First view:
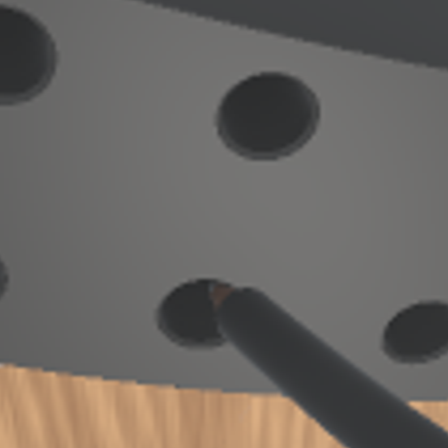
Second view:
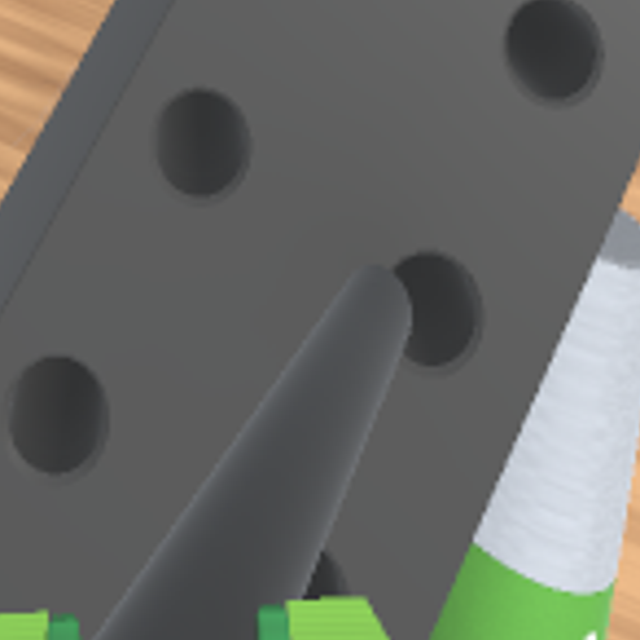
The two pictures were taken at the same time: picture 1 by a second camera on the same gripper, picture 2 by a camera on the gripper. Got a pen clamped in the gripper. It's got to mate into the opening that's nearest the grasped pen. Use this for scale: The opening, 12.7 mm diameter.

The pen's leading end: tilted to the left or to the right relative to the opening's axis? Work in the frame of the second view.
right

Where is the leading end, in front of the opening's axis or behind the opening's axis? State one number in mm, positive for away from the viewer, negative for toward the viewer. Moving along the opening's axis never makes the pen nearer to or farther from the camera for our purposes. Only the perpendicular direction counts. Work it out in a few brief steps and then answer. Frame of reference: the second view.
The second view: leading end at (388,288), opening at (430,313)
The first view: leading end at (212,286), opening at (203,315)
Let g be the gap along the axis, d the offset away from the second view's camera, and s the offset to the right in the second view
s ≈ -4.2 mm
In the second view it looks -4.0 mm out along the axis: 0.48 g + 0.88 d + 0.02 s = -4.0
In the first view it looks -3.8 mm out along the axis: 0.69 g + 0.31 d + 0.65 s = -3.8
Solving: g = 0.6 mm, d = -4.8 mm
Answer: -4.8

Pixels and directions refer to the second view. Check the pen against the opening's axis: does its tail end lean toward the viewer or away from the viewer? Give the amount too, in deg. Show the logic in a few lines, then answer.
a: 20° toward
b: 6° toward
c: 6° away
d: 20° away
Leading end at (388,288)
50 mm back along its center line: (328,399)
If it were straight, that would be at (492,617)
The difference has a component of 233.5 px toward the viewer
At about 13.38 px/mm, that's 233.5 / 13.38 = 17.5 mm
Its tail end leans asin(17.5 / 50) = 20° that way, so its leading end points away from the viewer
Answer: a

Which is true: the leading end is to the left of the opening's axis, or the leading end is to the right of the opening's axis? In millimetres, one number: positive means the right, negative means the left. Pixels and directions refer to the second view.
-4.2

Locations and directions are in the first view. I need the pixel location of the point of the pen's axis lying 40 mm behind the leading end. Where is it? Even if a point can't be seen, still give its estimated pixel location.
(342,398)

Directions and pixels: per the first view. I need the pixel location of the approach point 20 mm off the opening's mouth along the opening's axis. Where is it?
(236,412)

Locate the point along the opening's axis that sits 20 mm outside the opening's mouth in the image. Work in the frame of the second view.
(468,418)

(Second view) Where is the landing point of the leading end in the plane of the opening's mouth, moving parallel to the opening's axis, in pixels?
(387,285)

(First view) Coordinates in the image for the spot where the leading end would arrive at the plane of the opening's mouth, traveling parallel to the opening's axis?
(211,283)

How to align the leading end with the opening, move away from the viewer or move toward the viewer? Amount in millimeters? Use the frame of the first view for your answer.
away, 5.8 mm

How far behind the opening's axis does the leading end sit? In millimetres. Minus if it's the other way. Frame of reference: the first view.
-5.8
